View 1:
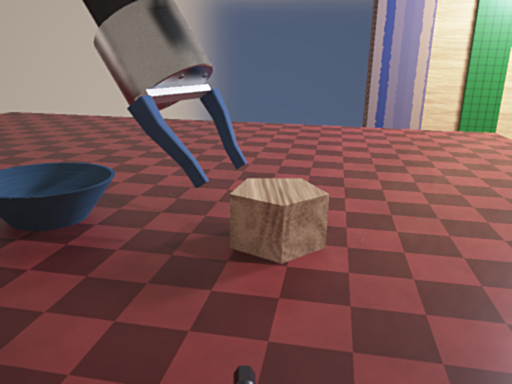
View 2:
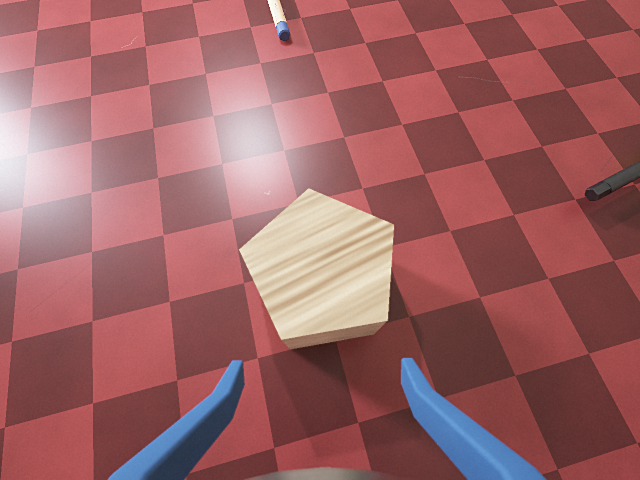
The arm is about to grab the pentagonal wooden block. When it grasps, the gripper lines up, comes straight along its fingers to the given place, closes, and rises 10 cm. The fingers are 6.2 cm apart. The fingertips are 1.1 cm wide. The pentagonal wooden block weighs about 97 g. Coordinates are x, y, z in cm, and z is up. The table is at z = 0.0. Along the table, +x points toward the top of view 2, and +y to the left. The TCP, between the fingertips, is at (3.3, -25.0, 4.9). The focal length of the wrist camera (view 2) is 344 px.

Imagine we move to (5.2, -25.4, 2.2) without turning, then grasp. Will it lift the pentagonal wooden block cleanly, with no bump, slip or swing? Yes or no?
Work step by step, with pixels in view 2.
Open fingertips: (266, 333) and (392, 332)
Their height above the table: 2.2 cm
Way in: clear.
The fingers overlap it by 1.7 cm from their tips.
Width at the pads: 5.0 cm
Once gripped, the pads press on it about 20° from head-on.
Weight: about 97 g
Center of mass: (322, 274)
The pads can hold that.
Answer: Yes
